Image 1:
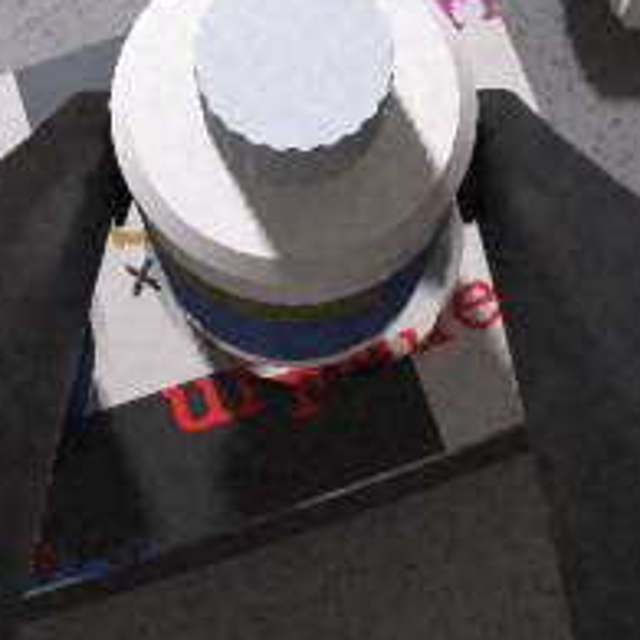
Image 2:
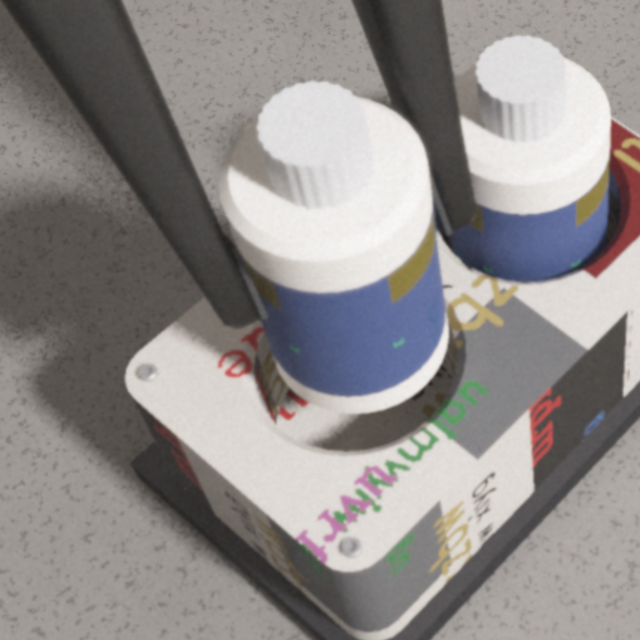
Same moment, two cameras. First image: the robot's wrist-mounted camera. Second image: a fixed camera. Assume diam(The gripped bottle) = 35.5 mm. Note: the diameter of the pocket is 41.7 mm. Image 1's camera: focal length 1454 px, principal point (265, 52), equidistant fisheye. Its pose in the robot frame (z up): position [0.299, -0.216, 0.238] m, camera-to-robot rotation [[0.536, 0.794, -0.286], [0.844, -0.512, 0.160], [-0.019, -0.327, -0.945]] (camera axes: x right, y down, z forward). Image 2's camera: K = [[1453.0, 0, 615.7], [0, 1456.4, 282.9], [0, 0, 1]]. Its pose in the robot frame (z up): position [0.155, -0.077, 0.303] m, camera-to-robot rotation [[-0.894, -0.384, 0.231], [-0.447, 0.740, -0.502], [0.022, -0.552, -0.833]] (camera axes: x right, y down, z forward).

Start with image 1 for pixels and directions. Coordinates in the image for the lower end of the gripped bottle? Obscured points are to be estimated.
(293, 239)
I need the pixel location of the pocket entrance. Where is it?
(312, 230)
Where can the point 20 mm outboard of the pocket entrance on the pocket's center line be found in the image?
(314, 195)
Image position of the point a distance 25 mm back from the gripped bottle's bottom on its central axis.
(293, 190)
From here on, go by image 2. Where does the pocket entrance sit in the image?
(354, 355)
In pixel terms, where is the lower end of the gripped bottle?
(361, 340)
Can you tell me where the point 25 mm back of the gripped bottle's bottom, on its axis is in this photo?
(346, 274)
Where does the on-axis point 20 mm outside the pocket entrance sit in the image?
(341, 303)
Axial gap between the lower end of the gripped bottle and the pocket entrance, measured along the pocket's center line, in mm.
1.7 mm
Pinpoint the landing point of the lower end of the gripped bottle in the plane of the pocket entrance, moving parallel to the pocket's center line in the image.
(362, 344)
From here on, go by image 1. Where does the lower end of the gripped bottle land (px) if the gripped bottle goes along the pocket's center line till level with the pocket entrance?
(293, 241)
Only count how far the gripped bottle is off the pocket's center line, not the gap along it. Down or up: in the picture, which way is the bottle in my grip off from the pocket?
down
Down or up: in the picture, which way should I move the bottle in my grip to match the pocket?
up
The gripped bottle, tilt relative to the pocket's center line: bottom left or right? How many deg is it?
0 degrees
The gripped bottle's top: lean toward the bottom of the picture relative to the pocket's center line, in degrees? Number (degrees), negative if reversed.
-1
